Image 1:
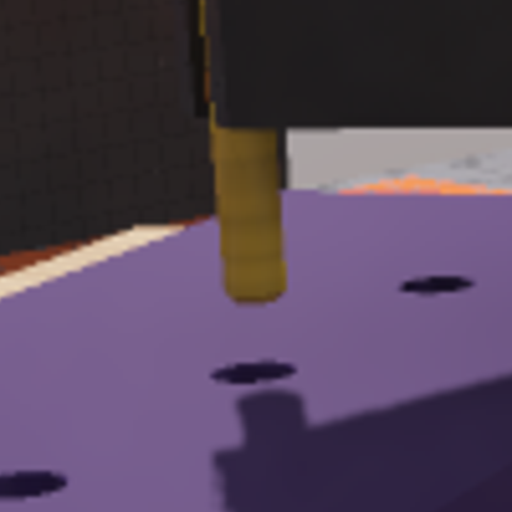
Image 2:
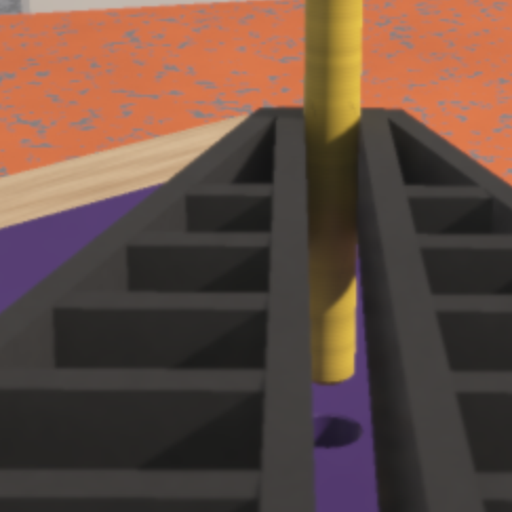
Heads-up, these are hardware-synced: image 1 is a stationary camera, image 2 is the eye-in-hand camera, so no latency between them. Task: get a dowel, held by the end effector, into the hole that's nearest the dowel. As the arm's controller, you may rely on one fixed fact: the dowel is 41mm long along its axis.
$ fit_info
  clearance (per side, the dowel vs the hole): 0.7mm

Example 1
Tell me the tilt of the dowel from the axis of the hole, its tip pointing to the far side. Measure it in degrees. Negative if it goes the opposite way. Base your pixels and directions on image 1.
0
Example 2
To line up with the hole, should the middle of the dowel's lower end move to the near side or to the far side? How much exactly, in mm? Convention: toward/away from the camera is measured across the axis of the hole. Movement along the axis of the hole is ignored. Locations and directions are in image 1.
Near side, 0.2 mm
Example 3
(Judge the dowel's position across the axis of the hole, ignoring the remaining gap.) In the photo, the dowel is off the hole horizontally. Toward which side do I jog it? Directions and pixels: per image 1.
The left side
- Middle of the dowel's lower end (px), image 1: (256, 300)
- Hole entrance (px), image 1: (254, 372)
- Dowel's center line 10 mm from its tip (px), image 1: (246, 173)
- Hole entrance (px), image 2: (326, 430)
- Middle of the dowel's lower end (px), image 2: (327, 377)
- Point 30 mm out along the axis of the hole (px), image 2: (331, 121)
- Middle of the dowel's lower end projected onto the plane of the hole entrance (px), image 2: (326, 433)
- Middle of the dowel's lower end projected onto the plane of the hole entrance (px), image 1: (262, 371)
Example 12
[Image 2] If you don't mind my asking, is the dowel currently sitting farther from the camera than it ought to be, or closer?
closer
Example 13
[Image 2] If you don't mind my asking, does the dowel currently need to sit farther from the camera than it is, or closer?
farther
